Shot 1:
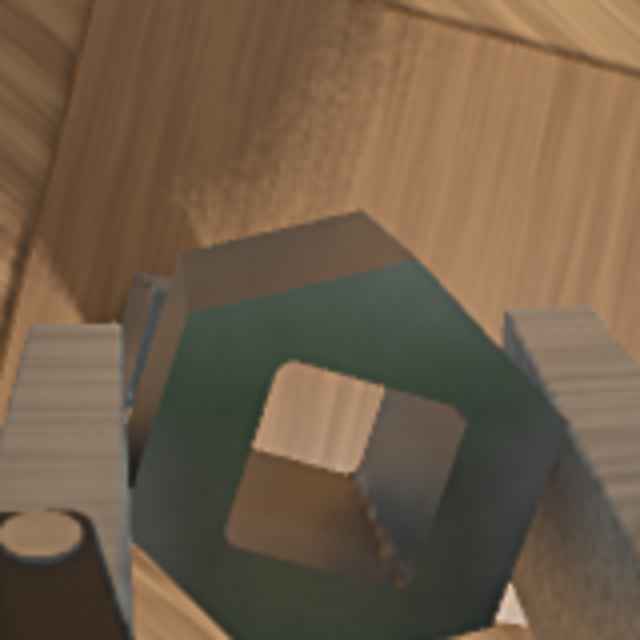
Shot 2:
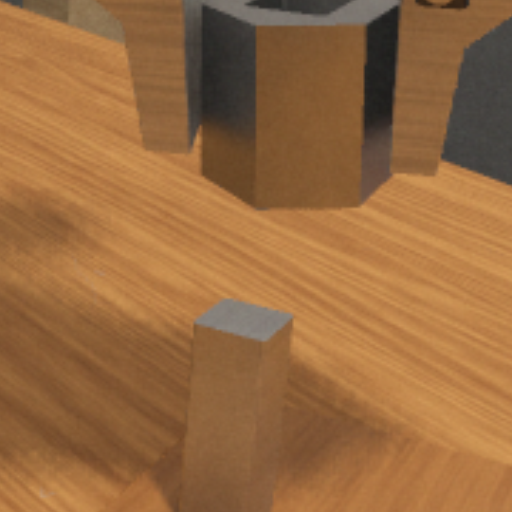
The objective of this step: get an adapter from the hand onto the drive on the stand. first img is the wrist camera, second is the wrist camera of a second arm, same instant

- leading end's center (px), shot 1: [305, 383]
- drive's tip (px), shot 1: [201, 364]
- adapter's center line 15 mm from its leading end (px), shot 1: [325, 428]
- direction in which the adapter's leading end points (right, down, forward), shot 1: [-0.01, -0.04, 1.00]
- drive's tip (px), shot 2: [244, 318]
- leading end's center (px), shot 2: [299, 175]
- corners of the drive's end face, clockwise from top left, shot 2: [191, 322], [225, 297], [295, 314], [265, 341]
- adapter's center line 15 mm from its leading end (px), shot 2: [300, 83]
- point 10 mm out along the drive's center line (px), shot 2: [249, 261]
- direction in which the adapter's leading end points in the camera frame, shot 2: [0.01, 0.92, 0.38]
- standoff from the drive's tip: 2.49 cm
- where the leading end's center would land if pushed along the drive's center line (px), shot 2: [284, 322]
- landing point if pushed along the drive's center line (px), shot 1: [265, 353]
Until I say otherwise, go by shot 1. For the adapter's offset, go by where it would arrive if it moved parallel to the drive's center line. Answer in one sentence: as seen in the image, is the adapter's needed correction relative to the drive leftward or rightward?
Its needed correction is leftward.
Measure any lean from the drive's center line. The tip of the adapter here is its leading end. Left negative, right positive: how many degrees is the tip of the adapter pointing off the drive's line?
4°
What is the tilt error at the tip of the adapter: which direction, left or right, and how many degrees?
Right, 4°
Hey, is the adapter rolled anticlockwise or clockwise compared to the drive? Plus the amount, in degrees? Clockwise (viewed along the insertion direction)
3 degrees clockwise
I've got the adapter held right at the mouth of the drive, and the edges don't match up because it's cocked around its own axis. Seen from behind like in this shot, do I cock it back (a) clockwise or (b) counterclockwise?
b
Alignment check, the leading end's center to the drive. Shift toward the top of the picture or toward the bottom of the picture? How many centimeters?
0.10 cm down
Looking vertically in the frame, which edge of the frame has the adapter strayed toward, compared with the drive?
The top edge
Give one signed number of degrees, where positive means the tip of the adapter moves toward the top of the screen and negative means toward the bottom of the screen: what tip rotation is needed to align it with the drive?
-6
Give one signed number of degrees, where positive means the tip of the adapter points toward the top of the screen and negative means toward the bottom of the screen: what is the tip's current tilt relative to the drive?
6
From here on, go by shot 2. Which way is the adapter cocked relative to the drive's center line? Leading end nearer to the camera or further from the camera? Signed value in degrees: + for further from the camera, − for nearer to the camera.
6
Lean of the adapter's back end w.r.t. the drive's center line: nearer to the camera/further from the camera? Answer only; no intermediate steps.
nearer
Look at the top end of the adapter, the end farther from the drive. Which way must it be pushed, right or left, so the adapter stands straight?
Right
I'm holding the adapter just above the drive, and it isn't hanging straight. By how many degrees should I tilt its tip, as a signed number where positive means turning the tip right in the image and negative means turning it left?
-4°
